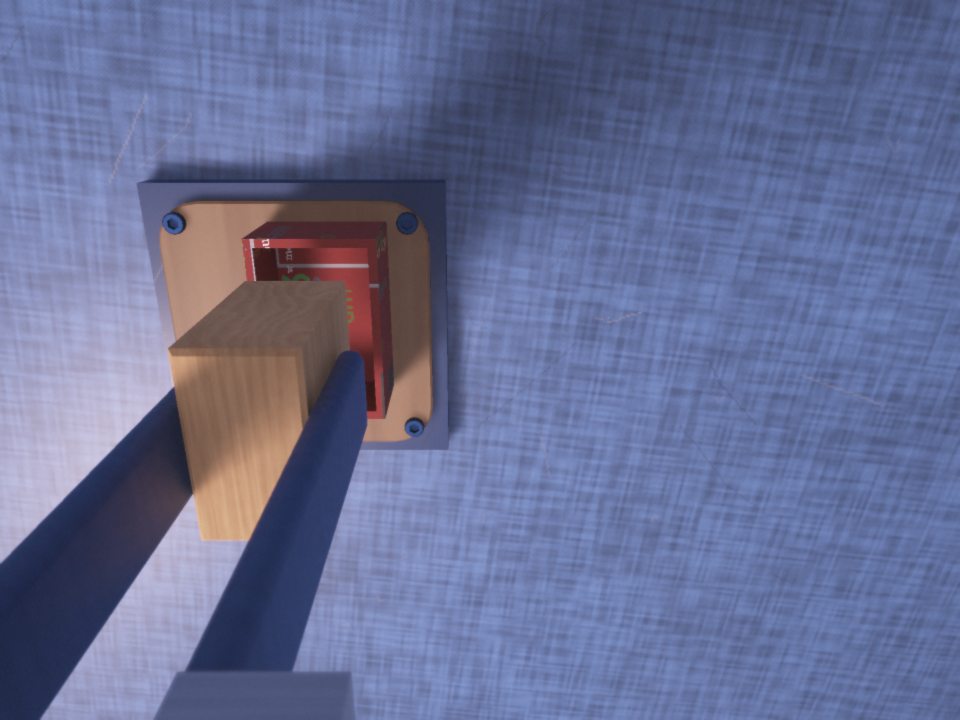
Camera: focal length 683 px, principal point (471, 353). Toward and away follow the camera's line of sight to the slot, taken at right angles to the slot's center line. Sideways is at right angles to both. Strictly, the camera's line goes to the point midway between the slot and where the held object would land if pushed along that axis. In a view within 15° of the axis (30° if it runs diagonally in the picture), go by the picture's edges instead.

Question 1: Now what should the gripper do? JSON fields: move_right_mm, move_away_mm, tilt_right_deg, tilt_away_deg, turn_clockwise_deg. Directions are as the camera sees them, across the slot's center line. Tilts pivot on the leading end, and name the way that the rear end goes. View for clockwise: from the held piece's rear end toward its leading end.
{"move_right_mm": -0.5, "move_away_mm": -0.7, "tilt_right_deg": 0, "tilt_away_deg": 0, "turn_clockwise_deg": 0}
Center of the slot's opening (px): (317, 333)
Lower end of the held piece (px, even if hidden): (303, 359)
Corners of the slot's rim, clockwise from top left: (251, 248), (367, 248), (376, 411), (271, 411)
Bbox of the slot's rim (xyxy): [251, 248, 376, 411]
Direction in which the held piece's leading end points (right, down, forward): [0.00, -0.37, 0.93]
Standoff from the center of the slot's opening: 14.6 mm
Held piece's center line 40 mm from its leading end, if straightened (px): (250, 446)
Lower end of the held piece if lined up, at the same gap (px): (303, 355)
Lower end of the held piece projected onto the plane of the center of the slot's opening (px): (317, 336)
